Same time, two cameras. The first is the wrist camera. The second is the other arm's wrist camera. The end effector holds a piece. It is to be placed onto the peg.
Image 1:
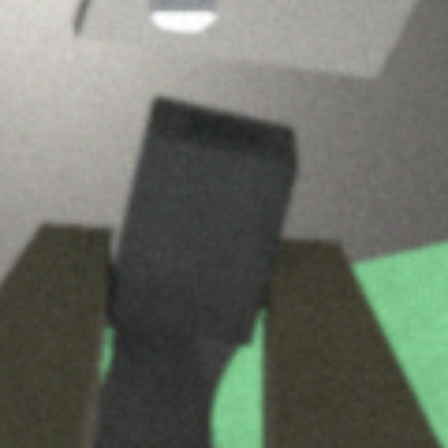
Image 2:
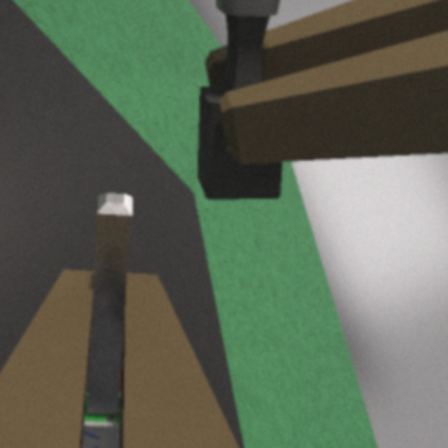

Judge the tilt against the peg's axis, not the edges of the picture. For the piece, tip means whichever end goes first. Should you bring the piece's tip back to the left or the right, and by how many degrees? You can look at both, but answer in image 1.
The left, 12.8°
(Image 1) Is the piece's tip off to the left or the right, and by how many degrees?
The right, 12.8°
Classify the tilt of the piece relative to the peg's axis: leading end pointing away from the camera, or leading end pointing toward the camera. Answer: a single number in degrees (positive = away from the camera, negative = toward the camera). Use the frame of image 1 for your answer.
-3.0
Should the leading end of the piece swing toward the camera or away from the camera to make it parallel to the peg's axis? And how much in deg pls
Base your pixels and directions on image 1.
3.0° away
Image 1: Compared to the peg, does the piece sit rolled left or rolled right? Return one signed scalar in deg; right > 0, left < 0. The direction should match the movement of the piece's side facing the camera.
-3.6
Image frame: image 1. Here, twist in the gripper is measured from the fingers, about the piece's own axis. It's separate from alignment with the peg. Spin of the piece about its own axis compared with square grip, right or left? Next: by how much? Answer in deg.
0.4° left
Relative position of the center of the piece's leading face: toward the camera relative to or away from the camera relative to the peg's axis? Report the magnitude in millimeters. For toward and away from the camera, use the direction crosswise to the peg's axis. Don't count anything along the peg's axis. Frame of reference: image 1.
24.5 mm toward
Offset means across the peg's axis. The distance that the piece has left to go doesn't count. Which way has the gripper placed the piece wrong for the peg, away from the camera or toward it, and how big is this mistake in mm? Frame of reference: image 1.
Toward the camera, 24.5 mm.
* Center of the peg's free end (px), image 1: (181, 24)
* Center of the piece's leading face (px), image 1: (224, 129)
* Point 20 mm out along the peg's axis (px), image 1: (180, 199)
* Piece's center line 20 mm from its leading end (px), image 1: (178, 312)
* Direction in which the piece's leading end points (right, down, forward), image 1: [0.26, -0.94, -0.24]
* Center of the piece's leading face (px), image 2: (237, 187)
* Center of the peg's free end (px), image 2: (115, 198)
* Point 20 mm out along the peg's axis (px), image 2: (120, 111)
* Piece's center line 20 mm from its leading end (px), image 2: (242, 91)
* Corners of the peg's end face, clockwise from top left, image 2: (106, 193), (124, 194), (124, 203), (106, 202)
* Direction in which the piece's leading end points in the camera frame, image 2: [-0.03, 0.93, 0.36]
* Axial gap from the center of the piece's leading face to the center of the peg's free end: 6.4 mm
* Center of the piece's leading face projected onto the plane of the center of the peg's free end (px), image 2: (233, 214)
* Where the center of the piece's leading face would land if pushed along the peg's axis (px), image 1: (225, 65)
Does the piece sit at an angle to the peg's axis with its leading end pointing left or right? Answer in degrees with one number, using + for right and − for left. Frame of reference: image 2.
4.7
